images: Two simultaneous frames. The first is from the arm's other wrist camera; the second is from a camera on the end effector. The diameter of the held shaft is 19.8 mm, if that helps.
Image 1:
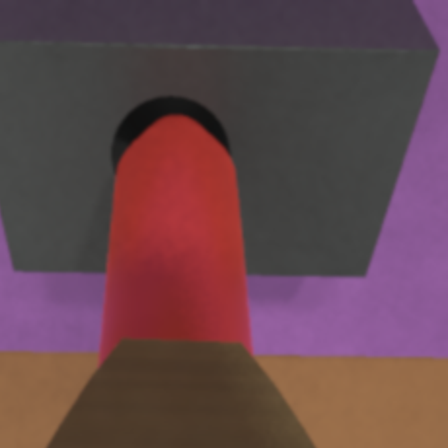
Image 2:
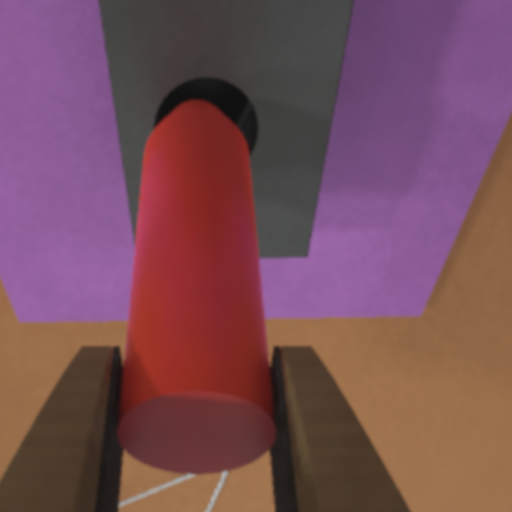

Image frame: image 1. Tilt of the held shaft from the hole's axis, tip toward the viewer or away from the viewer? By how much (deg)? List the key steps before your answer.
If it were straight, the held shaft would be seen about 28° from end-on
It's seen about 28° from end-on
Its tail end leans 28 - 28 = 0°
Final answer: 0°

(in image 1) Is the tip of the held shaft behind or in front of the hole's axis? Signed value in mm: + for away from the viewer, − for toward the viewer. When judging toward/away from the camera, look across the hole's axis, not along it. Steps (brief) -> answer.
Image 1: tip at [175, 149], hole at [170, 158]
Image 2: tip at [196, 129], hole at [205, 132]
Let g be the gap along the axis, d the offset away from image 1's camera, and s the offset to the right in image 1
s ≈ 0.9 mm
In image 1 it looks -1.5 mm out along the axis: 0.48 g + 0.88 d - 0.01 s = -1.5
In image 2 it looks -1.9 mm across the axis (right is positive): 1.0 d - 0.01 s = -1.9
Solving: g = 0.4 mm, d = -1.9 mm
Final answer: -1.9
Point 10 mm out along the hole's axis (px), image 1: [170, 190]
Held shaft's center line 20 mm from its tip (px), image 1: [175, 217]
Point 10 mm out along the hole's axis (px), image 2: [206, 160]
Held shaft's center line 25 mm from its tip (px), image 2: [196, 205]
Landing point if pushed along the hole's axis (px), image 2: [196, 128]
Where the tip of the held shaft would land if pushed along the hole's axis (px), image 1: [175, 148]
